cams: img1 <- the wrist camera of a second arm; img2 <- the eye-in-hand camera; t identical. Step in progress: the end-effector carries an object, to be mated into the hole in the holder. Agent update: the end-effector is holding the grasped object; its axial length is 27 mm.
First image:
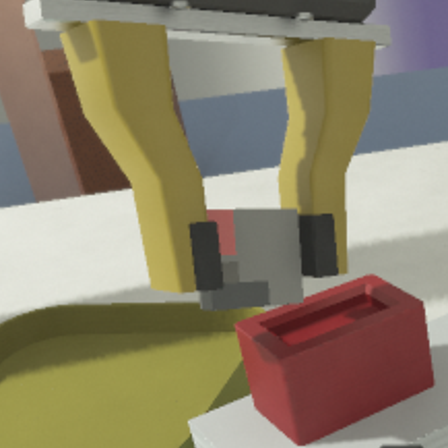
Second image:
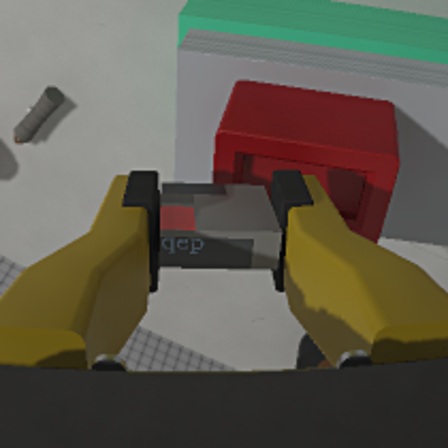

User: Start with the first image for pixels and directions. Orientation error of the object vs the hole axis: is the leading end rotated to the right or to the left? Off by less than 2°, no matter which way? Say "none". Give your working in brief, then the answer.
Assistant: Leading end at (253, 306)
20 mm back along its center line: (247, 234)
If it were straight, that would be at (237, 239)
The difference has a component of 10.0 px to the right
At about 3.8 px/mm, that's 10.0 / 3.8 = 2.6 mm
Its tail end leans asin(2.6 / 20) = 7° that way, so its leading end points to the left
So: Left
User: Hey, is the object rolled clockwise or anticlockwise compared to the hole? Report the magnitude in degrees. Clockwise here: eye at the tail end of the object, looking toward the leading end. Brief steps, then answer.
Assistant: Across its leading end, its midline runs from (206, 310) to (296, 302)
Matched to the hole, that would run from (206, 310) to (296, 302)
So it's rolled about 0°
So: 0°
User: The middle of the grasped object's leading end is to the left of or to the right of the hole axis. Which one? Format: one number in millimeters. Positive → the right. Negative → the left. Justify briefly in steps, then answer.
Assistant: Leading end at (253, 306), hole at (330, 312)
Gap along the axis ≈ 10.2 mm
Pushed straight in, it lands at (260, 338)
Its miss has a component of 73.6 px to the left
Scale that way ≈ 3.53 px/mm
Offset = 73.6 / 3.53 = 20.8 mm
So: -20.8
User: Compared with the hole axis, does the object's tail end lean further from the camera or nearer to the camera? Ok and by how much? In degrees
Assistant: Further, 21°
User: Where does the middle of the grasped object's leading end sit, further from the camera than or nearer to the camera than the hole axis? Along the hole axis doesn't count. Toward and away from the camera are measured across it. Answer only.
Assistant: Nearer
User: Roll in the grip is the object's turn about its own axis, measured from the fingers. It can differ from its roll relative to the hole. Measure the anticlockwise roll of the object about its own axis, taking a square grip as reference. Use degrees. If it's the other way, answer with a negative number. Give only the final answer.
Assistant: -3
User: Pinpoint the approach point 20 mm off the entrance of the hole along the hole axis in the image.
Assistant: (318, 251)
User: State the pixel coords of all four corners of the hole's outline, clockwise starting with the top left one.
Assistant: (266, 322), (364, 286), (392, 303), (292, 341)
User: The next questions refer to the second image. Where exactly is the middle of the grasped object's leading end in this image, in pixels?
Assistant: (211, 200)
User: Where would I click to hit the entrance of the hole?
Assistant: (300, 192)
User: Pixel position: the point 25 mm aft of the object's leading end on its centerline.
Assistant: (219, 246)
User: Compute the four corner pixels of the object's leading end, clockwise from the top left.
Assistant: (160, 182), (263, 185), (260, 218), (159, 215)
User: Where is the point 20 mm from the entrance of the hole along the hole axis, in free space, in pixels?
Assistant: (293, 242)
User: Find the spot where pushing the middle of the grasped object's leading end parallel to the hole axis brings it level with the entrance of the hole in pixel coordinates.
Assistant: (219, 177)
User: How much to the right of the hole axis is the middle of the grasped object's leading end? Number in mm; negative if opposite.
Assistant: -22.2
